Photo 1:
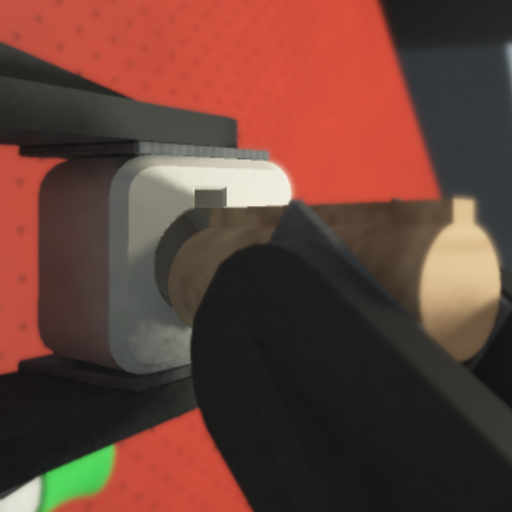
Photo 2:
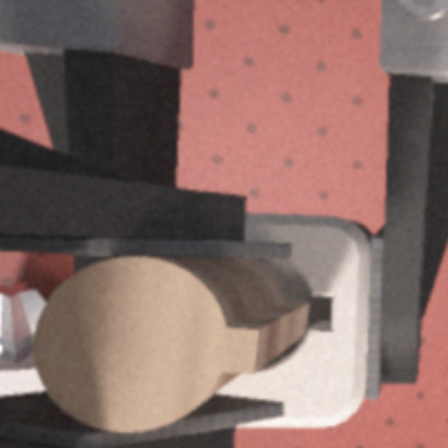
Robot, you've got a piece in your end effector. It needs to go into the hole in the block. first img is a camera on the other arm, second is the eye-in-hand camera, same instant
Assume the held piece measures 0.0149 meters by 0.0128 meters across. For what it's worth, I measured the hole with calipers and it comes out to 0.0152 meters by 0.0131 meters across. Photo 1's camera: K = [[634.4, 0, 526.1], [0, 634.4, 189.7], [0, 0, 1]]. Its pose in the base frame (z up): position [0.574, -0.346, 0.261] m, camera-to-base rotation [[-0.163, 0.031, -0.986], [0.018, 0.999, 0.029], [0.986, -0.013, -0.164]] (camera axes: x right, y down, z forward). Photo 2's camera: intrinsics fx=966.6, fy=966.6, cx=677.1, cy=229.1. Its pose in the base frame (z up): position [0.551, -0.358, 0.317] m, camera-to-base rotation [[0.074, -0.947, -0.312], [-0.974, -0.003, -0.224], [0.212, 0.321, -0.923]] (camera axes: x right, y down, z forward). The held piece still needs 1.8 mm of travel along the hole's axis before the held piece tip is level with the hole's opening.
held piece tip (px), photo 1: [220, 279]
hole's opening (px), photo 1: [210, 260]
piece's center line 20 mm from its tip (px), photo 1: [342, 284]
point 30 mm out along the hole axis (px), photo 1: [403, 276]
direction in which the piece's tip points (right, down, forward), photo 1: [-0.87, 0.04, 0.49]
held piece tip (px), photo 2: [224, 311]
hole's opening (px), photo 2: [249, 310]
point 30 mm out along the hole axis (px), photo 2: [173, 334]
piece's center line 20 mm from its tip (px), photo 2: [181, 327]
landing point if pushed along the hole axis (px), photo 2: [228, 310]
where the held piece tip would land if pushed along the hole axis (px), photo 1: [211, 278]
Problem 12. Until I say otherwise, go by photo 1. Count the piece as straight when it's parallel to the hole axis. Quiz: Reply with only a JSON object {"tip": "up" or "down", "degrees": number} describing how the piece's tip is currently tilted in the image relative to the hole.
{"tip": "down", "degrees": 2}
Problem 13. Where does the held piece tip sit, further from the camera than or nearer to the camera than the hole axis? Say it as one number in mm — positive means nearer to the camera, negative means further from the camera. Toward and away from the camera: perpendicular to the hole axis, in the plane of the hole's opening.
-0.5
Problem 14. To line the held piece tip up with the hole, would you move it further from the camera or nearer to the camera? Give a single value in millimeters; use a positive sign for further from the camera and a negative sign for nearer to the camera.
-0.5
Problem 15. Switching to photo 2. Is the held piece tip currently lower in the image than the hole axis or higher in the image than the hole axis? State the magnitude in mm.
0.0 mm
